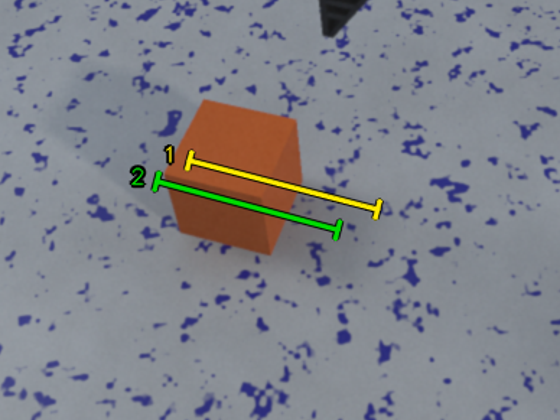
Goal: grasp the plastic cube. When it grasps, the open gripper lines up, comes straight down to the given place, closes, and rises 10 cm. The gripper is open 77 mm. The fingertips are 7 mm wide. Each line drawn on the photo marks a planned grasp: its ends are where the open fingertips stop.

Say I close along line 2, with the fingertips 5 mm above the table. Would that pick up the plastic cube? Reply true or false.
true
